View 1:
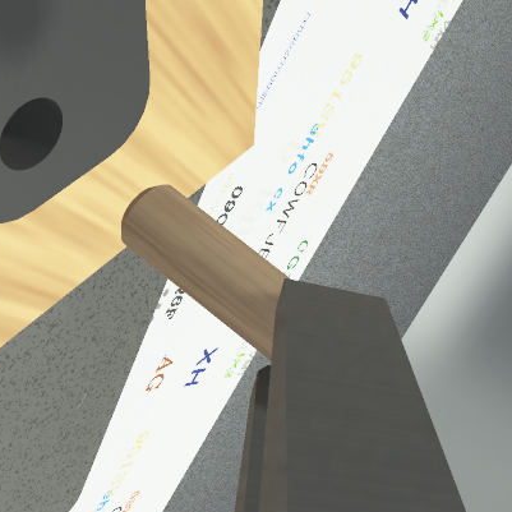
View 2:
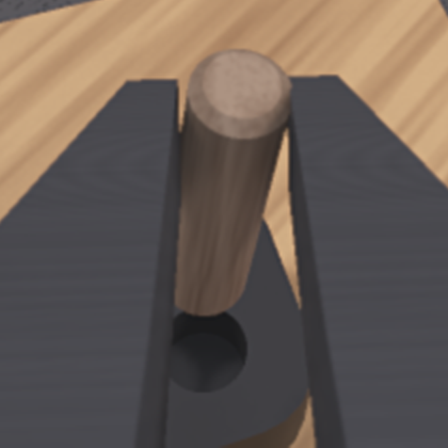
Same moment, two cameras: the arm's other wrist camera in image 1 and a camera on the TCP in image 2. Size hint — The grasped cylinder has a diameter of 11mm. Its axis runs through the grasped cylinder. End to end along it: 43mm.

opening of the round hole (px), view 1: [31, 134]
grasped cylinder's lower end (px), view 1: [141, 209]
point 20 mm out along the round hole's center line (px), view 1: [131, 203]
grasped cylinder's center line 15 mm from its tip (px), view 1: [218, 270]
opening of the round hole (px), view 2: [203, 348]
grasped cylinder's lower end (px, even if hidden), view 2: [201, 278]
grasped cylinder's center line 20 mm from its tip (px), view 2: [218, 199]
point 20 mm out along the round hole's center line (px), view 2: [206, 283]
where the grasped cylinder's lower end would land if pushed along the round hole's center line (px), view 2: [199, 351]
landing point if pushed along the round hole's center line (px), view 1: [29, 132]

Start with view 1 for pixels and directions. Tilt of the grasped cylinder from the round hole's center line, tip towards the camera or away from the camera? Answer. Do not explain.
towards

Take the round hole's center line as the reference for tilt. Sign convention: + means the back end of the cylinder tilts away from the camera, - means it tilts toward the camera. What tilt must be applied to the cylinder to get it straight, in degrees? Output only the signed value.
-3

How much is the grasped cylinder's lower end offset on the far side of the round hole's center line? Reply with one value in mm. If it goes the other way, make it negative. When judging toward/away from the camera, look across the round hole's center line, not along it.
-0.7

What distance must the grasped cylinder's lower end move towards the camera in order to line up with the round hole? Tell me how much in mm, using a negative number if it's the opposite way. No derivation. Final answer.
-0.7

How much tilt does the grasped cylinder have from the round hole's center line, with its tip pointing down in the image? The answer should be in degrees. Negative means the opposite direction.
-3

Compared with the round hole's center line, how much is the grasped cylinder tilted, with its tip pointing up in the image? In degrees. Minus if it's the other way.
3
